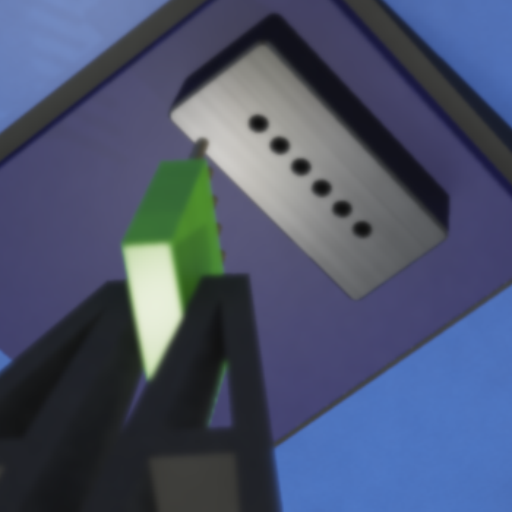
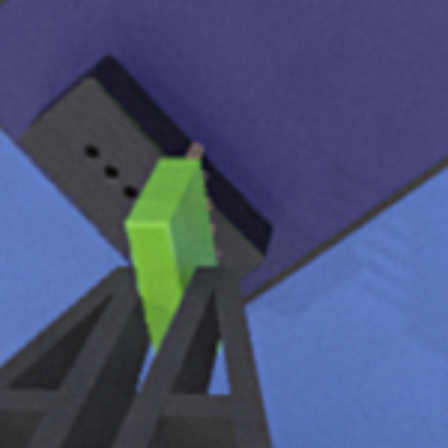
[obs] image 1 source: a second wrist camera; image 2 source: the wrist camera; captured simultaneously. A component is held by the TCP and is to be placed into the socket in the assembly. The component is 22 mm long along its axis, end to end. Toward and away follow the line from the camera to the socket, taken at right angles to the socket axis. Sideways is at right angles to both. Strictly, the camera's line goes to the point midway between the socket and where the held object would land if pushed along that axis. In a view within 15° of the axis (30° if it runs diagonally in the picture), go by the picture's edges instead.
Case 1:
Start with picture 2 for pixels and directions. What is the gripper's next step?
Roll the component 35.4° anticlockwise, as seen from its back end. Shift the component 8 mm to the left and 6 mm away from the viewer. Then slide it straight in.
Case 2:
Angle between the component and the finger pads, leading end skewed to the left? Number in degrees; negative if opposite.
-0.5
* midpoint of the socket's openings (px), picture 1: (311, 177)
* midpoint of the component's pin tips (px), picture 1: (213, 213)
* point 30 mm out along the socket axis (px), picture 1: (267, 349)
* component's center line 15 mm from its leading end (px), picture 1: (181, 298)
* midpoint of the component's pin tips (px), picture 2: (207, 214)
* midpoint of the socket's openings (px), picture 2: (139, 203)
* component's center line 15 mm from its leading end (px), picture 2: (179, 281)
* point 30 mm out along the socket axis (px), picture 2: (67, 342)
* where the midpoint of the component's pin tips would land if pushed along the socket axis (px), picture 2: (215, 195)
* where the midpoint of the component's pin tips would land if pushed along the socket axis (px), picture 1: (222, 190)
